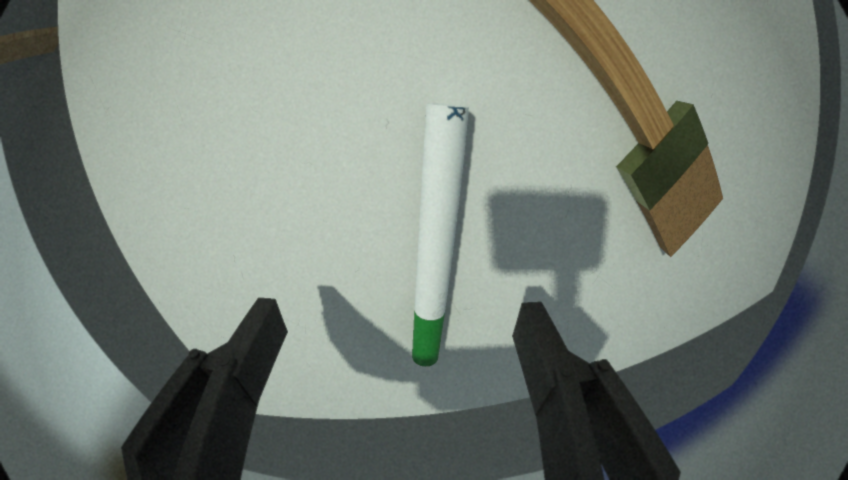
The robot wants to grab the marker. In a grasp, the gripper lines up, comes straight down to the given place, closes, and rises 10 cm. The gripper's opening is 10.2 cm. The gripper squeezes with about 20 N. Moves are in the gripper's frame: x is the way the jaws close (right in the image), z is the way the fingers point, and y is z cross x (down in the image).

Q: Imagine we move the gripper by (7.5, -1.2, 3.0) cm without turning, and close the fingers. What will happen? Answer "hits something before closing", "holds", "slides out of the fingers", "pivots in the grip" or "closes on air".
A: hits something before closing
